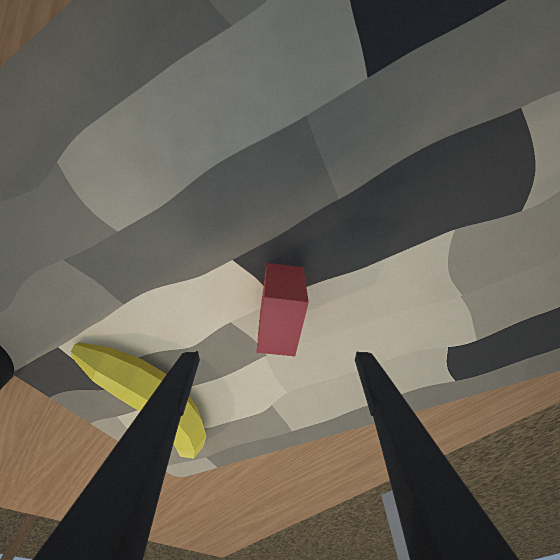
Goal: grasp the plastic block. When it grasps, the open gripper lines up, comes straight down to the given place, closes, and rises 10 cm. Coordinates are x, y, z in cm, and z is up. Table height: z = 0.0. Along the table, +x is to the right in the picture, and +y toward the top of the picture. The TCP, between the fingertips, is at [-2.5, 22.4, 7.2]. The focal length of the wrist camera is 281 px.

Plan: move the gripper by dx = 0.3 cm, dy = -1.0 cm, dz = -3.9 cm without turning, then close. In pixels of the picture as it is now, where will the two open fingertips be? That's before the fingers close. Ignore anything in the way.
[220, 320] and [343, 320]

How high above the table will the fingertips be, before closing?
3.4 cm

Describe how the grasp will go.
It's held firmly, and lifts cleanly.
